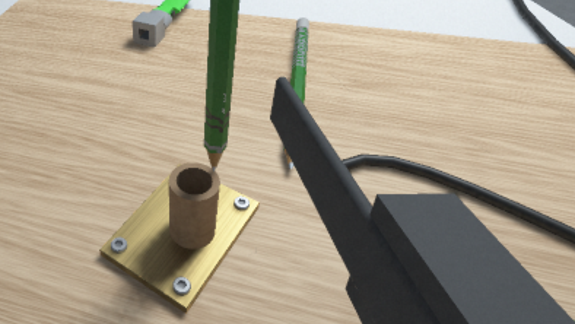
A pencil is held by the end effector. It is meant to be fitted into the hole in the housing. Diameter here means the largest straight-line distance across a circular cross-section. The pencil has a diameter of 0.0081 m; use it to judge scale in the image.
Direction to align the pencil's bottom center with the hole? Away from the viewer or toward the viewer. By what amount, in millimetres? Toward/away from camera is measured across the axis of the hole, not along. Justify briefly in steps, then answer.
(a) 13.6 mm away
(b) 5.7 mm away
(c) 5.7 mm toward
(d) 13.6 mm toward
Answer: Bottom at (213, 170), hole at (194, 180)
Gap along the axis ≈ 0.1 mm
Pushed straight in, it lands at (213, 170)
Its miss has a component of 11.6 px away from the viewer
Scale that way ≈ 2.03 px/mm
Offset = 11.6 / 2.03 = 5.7 mm
=> c
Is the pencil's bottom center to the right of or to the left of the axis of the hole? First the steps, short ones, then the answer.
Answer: Bottom at (213, 170), hole at (194, 180)
Gap along the axis ≈ 0.1 mm
Pushed straight in, it lands at (213, 170)
Its miss has a component of 18.6 px to the right
Scale that way ≈ 2.8 px/mm
Offset = 18.6 / 2.8 = 6.6 mm
=> right
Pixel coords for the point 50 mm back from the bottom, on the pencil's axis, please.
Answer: (221, 52)
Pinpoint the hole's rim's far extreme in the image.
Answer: (195, 167)
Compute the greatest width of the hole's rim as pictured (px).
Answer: 37 px
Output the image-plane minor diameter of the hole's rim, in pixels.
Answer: 27 px
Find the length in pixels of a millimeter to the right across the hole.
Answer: 2.8
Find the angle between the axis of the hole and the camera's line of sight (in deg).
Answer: 42 deg
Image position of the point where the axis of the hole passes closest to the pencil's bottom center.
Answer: (194, 180)
